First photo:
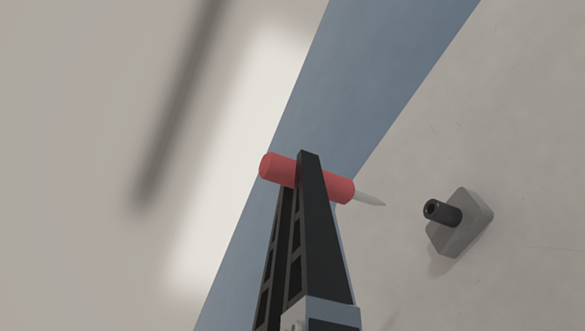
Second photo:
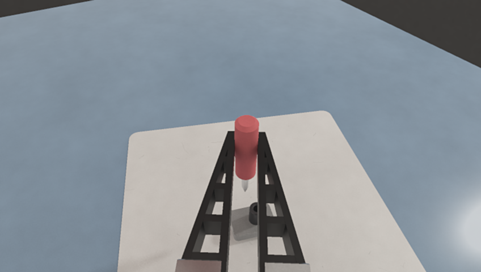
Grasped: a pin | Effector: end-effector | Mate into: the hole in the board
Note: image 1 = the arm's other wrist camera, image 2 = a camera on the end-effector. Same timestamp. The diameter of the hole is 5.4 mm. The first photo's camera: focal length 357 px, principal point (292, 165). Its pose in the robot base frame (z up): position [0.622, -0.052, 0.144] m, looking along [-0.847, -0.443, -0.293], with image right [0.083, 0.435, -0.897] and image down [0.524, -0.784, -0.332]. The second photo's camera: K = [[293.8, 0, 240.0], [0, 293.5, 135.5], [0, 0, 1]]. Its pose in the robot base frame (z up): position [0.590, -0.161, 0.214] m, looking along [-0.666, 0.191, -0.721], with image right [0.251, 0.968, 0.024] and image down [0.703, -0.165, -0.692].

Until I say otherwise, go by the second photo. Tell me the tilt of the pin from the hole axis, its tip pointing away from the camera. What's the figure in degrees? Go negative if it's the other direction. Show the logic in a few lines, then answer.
If it were straight, the pin would be seen about 33° from end-on
It's seen about 33° from end-on
Its back end leans 33 - 33 = 0°
Answer: 0

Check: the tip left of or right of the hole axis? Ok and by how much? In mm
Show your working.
Tip at (245, 191), hole at (256, 208)
Gap along the axis ≈ 19.5 mm
Pushed straight in, it lands at (244, 206)
Its miss has a component of 13.0 px left
Scale that way ≈ 1.38 px/mm
Offset = 13.0 / 1.38 = 9.4 mm
Answer: left, 9.4 mm
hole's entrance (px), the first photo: (430, 208)
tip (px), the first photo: (385, 205)
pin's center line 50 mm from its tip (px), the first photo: (295, 174)
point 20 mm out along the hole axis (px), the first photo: (397, 196)
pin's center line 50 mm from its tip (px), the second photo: (246, 142)
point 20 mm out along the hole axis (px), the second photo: (258, 192)
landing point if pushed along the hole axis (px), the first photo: (417, 216)

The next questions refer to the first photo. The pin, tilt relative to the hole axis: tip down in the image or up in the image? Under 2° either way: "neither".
neither

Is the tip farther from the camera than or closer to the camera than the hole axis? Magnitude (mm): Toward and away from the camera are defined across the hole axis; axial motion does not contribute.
farther, 7.2 mm

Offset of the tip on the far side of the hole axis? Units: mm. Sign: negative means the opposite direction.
7.2
